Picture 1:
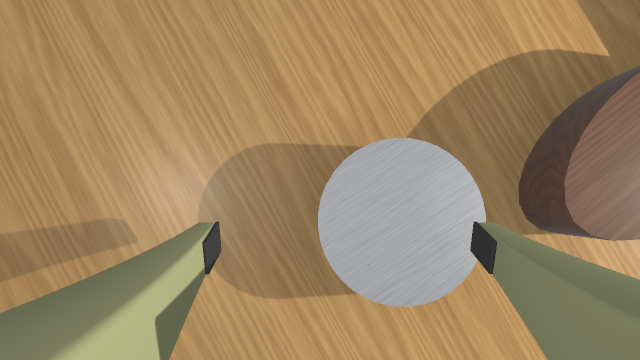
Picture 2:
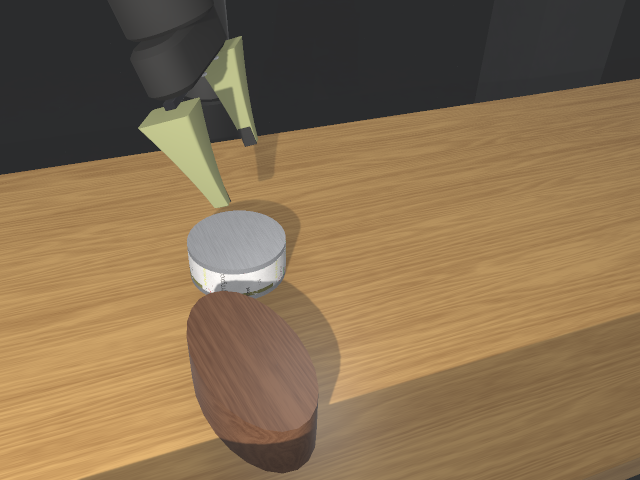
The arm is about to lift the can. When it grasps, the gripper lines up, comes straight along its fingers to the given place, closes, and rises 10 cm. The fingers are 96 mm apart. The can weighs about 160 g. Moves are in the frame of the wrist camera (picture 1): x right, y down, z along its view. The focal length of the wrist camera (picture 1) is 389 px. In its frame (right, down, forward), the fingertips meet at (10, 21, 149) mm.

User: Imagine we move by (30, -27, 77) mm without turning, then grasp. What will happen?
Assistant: It's held firmly, and lifts cleanly.

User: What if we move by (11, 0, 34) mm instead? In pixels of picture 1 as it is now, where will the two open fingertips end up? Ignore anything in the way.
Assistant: (262, 225) and (467, 225)

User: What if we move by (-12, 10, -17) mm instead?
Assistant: (171, 274) and (455, 273)

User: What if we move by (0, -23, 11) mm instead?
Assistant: (227, 177) and (461, 177)

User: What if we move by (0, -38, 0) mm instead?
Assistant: (220, 136) and (471, 136)

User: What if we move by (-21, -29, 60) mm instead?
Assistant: (209, 166) and (388, 166)

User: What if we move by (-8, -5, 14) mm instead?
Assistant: (210, 219) and (440, 218)

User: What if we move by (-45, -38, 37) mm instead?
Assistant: (145, 145) and (346, 145)

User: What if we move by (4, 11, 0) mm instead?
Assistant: (231, 264) and (482, 264)
